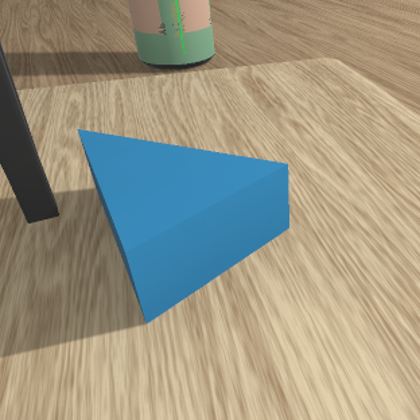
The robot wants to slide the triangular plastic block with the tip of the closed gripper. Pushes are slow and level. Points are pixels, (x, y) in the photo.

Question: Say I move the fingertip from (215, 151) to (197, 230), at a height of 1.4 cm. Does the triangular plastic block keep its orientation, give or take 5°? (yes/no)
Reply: no
